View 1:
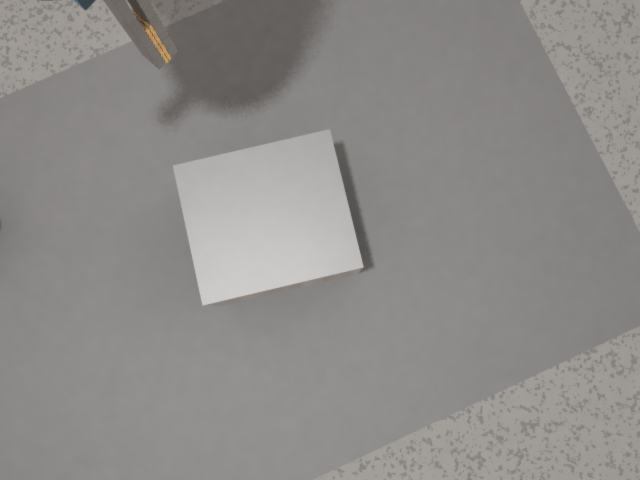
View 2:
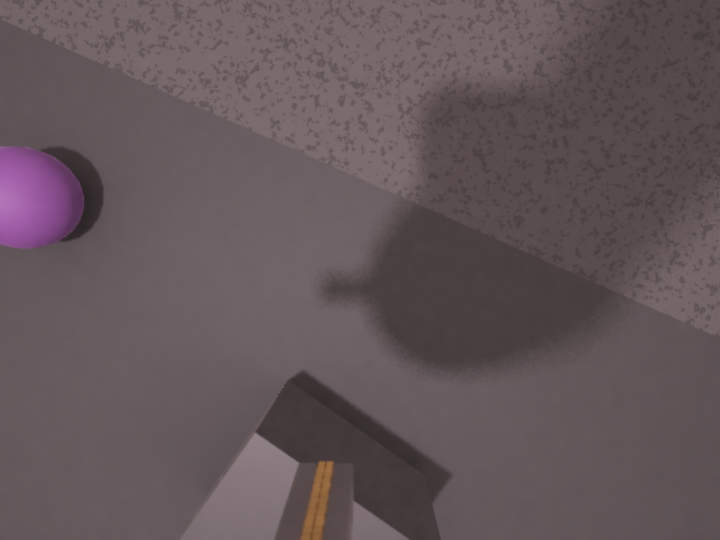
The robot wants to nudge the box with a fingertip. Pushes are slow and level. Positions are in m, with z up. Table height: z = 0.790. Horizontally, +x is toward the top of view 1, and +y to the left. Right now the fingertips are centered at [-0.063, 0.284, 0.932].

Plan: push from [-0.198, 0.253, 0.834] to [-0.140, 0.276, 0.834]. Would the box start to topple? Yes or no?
No
